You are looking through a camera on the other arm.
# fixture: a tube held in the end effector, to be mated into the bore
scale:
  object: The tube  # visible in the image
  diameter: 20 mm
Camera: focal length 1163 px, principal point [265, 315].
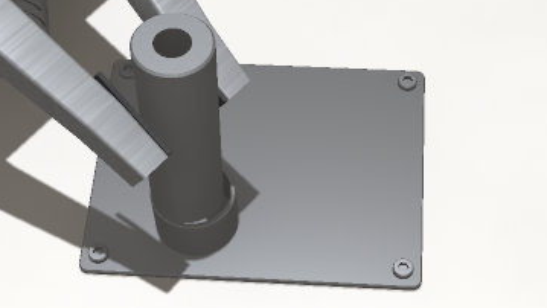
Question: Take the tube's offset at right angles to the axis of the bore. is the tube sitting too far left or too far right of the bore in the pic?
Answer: too far left
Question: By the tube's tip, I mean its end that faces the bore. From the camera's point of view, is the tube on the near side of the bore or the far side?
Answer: The near side.
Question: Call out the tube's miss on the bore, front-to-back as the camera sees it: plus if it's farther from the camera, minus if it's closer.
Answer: -3.2 mm
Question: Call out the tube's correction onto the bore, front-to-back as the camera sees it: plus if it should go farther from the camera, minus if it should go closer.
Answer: +3.2 mm
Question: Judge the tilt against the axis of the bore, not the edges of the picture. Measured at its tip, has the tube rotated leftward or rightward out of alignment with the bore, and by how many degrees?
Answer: Leftward, 1.9°
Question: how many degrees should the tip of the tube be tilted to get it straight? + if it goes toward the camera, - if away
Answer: -1.6°
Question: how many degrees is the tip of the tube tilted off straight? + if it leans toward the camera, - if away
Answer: +1.6°
